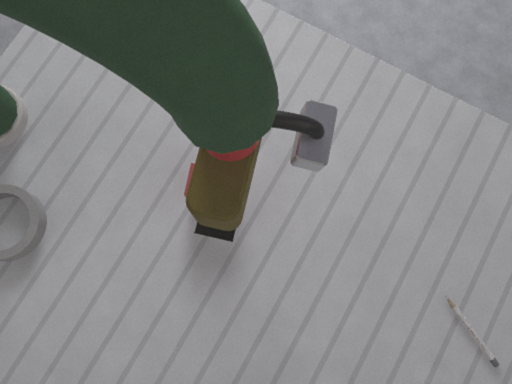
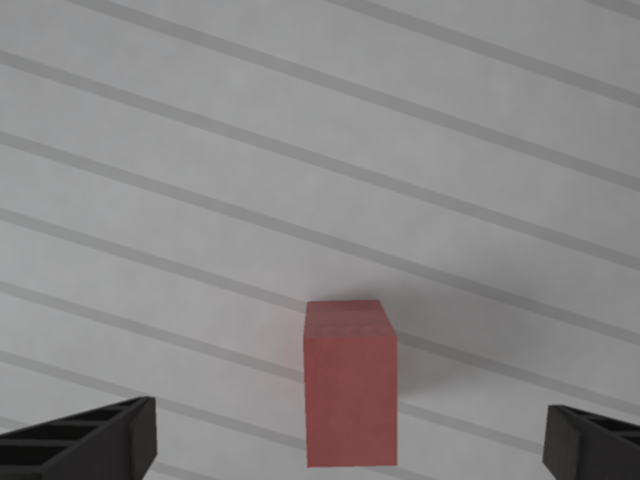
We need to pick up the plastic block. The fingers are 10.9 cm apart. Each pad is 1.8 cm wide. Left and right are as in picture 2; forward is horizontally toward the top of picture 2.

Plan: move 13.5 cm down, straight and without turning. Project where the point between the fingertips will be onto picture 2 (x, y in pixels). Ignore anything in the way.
(334, 297)

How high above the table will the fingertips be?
-0.7 cm

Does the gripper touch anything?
Yes.
